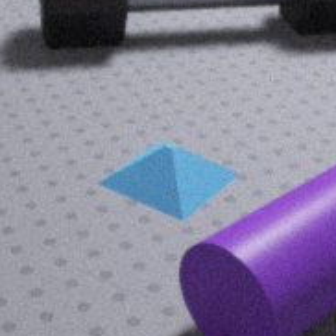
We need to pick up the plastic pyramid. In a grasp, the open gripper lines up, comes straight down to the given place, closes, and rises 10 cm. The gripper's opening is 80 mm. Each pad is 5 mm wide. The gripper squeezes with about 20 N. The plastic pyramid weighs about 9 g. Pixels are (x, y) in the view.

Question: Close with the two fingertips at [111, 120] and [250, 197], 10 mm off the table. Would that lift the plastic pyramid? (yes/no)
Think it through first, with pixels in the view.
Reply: Way in: clear.
The fingers overlap it by 6 mm from their tips.
They meet a corner or a slope.
That's too steep for friction to hold.
Answer: no
